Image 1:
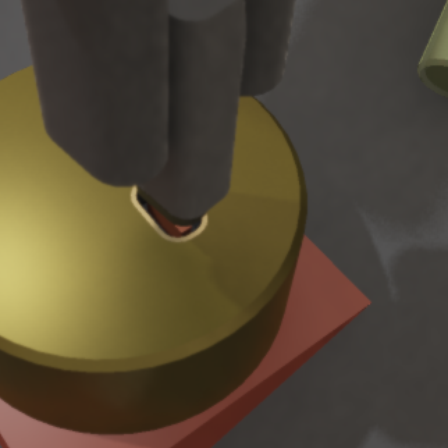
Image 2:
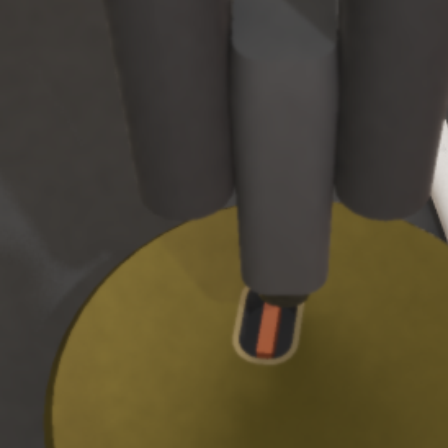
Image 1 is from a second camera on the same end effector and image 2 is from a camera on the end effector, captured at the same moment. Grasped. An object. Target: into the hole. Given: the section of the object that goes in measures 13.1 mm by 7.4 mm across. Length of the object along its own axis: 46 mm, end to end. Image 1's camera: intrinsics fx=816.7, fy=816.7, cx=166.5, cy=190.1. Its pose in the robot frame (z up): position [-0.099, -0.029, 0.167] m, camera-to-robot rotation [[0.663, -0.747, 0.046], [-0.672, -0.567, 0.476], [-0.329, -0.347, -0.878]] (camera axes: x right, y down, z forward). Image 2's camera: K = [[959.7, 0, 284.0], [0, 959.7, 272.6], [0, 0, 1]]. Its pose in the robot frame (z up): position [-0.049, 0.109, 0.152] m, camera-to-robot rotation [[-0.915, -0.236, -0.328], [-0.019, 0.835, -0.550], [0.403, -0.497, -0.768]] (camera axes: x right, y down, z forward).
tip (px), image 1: [171, 197]
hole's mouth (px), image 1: [168, 206]
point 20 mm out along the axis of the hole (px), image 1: [169, 133]
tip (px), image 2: [284, 269]
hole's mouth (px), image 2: [269, 319]
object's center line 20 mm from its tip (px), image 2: [284, 174]
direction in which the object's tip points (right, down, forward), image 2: [0.00, 0.59, 0.81]
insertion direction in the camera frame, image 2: [0.00, 0.59, 0.81]
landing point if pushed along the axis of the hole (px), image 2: [284, 302]
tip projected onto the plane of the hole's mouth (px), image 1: [171, 224]
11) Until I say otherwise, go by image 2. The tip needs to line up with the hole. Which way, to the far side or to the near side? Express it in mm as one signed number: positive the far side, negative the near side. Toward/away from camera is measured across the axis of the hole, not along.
-3.0
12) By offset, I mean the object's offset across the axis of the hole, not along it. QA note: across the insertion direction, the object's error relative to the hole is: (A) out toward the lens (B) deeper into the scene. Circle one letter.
B
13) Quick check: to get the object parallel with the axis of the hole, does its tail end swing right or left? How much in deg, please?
0 degrees
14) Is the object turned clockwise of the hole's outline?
No.
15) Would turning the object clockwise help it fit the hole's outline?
Yes.
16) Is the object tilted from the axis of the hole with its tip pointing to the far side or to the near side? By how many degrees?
0 degrees
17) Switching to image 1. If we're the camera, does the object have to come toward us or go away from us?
away from us
